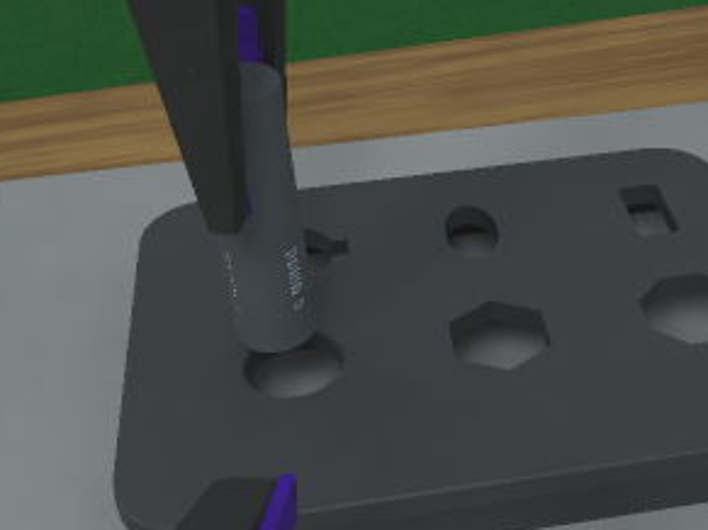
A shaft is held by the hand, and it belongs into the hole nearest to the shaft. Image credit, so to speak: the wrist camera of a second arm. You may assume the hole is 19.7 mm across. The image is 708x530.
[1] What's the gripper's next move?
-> Move the shaft 2.0 mm to the right and 8.6 mm toward the viewer. Then guide it straight in.
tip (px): (277, 326)
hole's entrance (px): (293, 361)
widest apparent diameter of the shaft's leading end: 80 px
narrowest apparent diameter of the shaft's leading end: 49 px
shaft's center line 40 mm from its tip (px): (248, 162)
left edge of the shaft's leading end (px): (237, 333)
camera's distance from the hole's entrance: 25.5 cm
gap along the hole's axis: 2.8 mm
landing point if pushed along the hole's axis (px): (279, 337)
